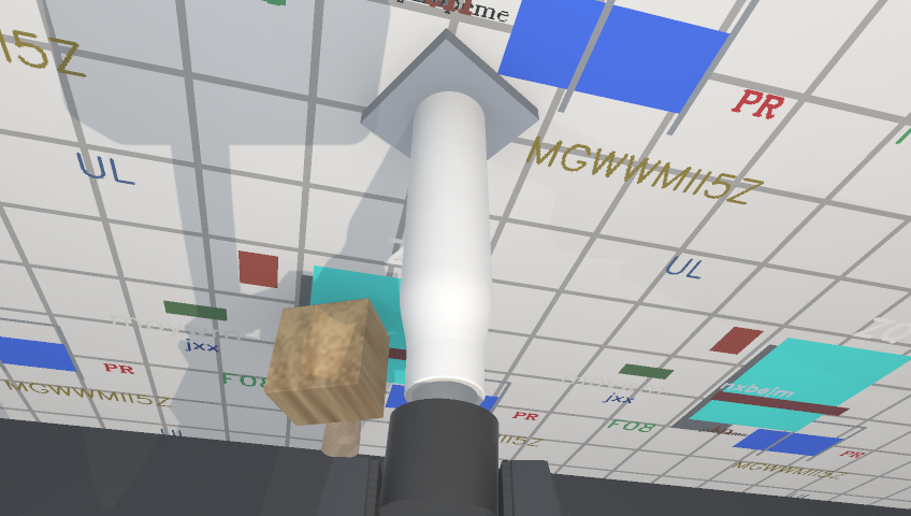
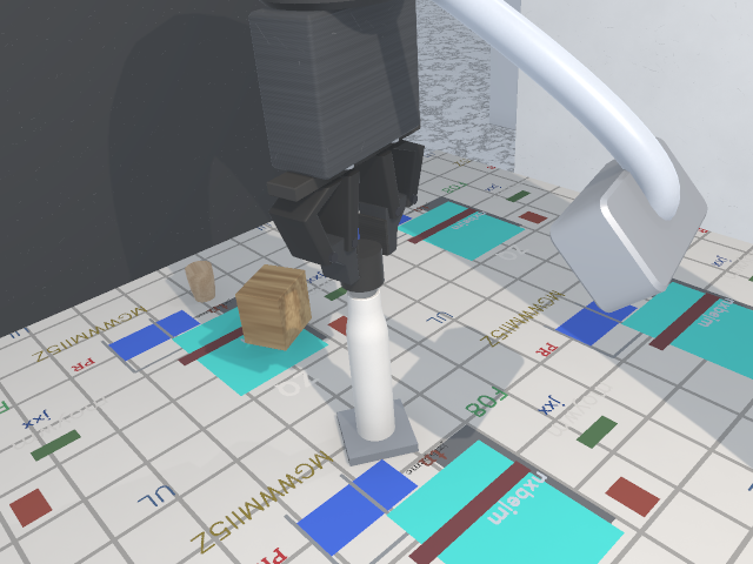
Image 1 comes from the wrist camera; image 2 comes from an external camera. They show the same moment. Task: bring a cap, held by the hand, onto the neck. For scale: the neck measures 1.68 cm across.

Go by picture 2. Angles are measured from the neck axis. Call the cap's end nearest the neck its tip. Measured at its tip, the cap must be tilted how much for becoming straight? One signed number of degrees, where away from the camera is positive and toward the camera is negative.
+3°

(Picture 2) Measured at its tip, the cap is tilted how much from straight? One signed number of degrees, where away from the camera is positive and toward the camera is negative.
-3°
